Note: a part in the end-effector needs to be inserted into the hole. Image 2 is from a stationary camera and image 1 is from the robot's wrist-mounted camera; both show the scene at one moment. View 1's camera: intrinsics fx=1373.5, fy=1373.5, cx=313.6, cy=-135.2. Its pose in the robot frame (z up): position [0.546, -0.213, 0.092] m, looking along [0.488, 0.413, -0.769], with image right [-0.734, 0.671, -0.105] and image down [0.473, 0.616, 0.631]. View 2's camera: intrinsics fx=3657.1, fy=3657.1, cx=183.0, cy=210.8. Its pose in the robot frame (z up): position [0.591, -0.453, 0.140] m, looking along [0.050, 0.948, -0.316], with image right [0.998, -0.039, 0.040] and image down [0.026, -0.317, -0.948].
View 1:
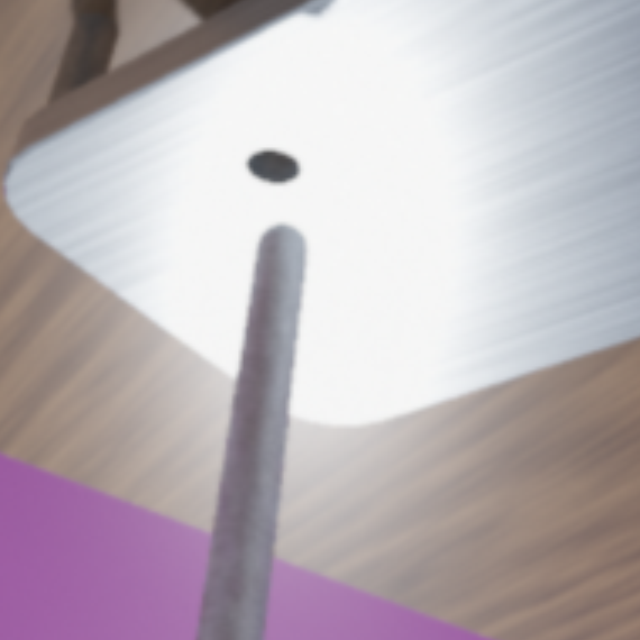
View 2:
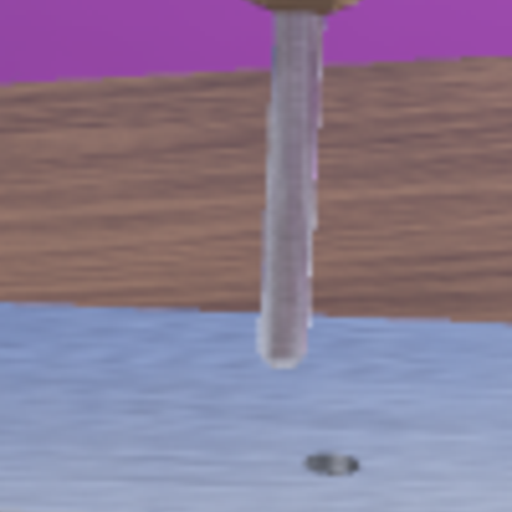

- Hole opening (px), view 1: (273, 166)
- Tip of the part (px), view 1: (285, 227)
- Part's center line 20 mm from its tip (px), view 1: (253, 466)
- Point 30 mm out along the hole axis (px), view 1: (220, 496)
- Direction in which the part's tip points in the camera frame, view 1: [0.10, -0.64, 0.76]
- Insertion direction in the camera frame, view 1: [0.10, -0.63, 0.77]
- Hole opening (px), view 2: (331, 464)
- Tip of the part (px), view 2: (281, 368)
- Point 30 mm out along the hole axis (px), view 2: (349, 147)
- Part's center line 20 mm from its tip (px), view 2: (292, 152)
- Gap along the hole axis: 10.0 mm
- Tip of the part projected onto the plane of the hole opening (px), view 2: (276, 472)
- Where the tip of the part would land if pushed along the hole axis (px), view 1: (299, 132)
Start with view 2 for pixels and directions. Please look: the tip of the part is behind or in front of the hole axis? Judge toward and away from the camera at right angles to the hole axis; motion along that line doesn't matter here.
In front
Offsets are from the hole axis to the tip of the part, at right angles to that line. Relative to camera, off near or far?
Near
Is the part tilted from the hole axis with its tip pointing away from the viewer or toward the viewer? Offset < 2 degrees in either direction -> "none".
none
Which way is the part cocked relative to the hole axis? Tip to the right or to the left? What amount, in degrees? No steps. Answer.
0 degrees
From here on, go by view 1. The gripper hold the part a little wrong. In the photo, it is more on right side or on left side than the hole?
Right side
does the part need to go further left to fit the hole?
yes
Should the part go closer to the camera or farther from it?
Farther
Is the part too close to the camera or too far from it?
Too close
